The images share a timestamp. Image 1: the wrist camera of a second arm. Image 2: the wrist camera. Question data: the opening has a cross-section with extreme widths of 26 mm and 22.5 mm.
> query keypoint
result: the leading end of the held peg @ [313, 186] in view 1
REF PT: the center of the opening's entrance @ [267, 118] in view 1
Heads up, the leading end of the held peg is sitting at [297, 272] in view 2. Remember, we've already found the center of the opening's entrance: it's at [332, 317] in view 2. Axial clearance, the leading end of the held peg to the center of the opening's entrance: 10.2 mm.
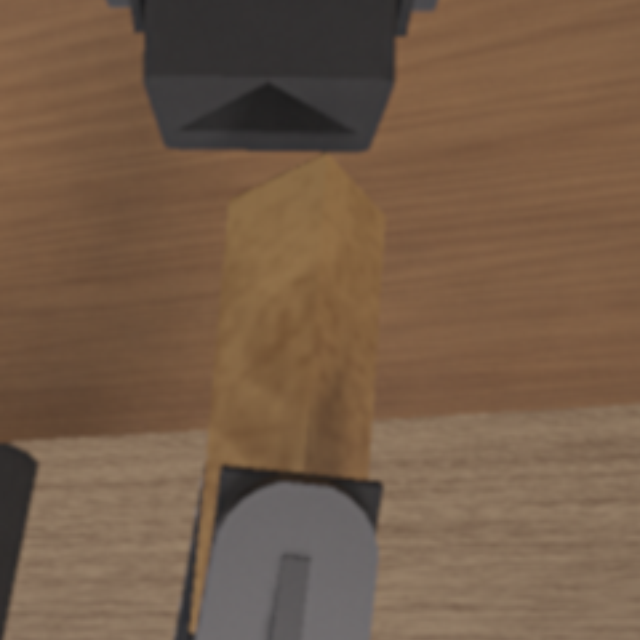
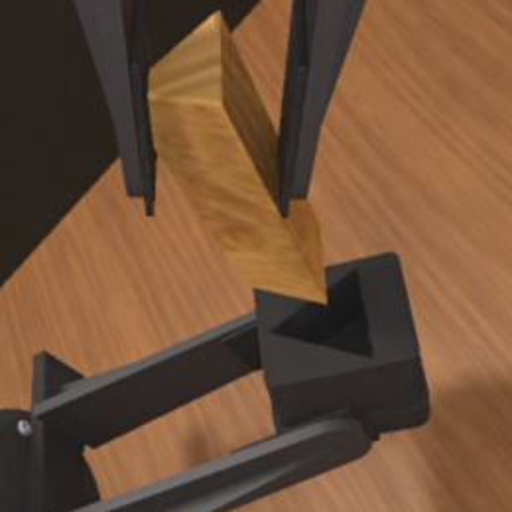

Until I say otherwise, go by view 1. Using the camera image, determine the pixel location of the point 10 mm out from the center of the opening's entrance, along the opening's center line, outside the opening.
[265, 193]
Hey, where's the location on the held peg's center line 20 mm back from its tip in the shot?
[302, 338]
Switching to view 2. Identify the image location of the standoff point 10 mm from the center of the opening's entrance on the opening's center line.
[326, 289]
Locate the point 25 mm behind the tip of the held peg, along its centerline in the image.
[257, 199]
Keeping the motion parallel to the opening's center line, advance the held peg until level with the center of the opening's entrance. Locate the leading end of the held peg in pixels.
[305, 301]
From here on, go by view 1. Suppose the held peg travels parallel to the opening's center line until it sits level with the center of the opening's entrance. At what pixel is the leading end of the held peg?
[316, 107]
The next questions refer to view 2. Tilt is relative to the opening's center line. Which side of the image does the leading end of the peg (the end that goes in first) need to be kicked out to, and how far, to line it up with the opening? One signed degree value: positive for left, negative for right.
9°
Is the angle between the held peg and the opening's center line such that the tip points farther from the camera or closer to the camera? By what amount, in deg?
3° farther
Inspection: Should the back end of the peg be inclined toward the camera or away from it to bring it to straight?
The back end should be inclined 3° away from the camera.
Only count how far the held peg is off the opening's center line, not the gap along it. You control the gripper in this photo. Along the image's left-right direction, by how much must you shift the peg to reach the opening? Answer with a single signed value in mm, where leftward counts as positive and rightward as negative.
-5 mm
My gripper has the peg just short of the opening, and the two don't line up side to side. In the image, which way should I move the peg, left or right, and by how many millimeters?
Right, 5 mm
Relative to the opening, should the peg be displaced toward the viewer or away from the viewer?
Toward the viewer
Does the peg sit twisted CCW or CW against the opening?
It sits twisted 4° CW.
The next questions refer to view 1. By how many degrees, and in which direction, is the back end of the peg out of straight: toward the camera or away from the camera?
9°, toward the camera
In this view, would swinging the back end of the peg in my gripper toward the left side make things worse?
Yes
